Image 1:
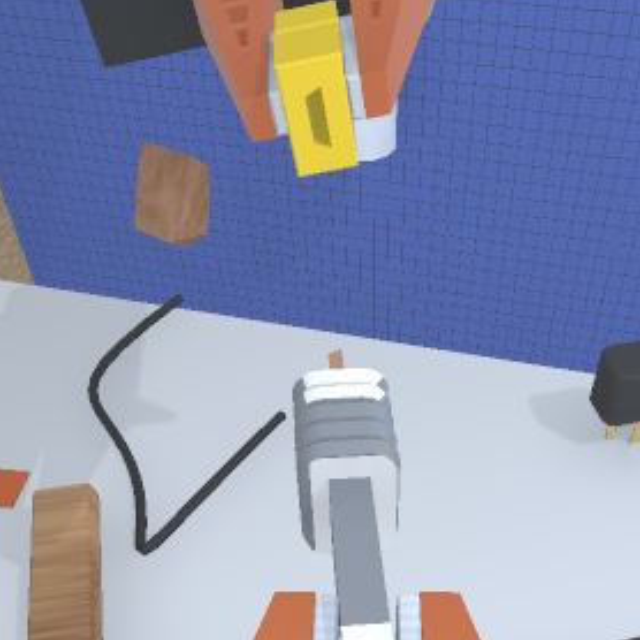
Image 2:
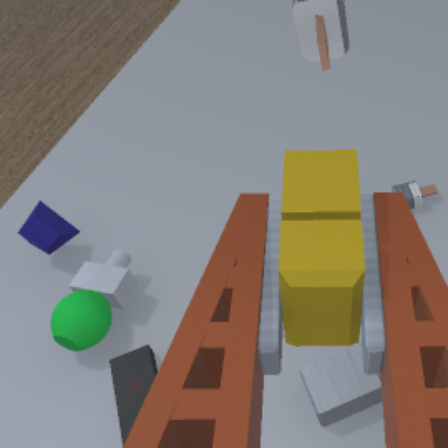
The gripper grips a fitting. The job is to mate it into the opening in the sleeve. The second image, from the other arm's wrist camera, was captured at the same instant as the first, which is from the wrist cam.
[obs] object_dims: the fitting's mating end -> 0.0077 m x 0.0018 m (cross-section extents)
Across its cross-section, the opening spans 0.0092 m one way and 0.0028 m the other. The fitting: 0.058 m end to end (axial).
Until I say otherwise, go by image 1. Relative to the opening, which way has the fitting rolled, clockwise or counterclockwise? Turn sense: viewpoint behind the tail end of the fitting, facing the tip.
Clockwise
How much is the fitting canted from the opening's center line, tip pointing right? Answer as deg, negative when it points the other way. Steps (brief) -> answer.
Tip at x=335, y=372
30 mm back along its center line: x=352, y=526
If it were straight, that would be at x=344, y=532
The difference has a component of 8.1 px right
At about 8.54 px/mm, that's 8.1 / 8.54 = 0.9 mm
Its tail end leans asin(0.9 / 30) = 2° that way, so its tip points left
Answer: -2
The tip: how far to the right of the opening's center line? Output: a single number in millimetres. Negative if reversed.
0.6
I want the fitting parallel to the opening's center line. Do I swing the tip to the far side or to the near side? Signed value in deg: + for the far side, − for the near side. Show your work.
If it were straight, the fitting would be seen about 36° from end-on
It's seen about 35° from end-on
Its tail end leans 36 - 35 = 1° to the near side, so its tip points to the far side
Answer: -1
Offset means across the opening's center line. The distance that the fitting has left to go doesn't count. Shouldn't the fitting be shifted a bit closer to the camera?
Yes
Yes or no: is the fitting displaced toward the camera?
No
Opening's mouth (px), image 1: x=318, y=119
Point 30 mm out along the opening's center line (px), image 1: x=322, y=213
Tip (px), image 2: x=324, y=57
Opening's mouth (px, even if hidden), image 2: x=321, y=189
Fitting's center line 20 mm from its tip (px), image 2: x=320, y=10
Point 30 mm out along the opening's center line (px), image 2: x=320, y=78
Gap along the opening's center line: 52.8 mm
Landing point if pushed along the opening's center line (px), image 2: x=326, y=232
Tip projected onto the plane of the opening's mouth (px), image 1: x=325, y=183
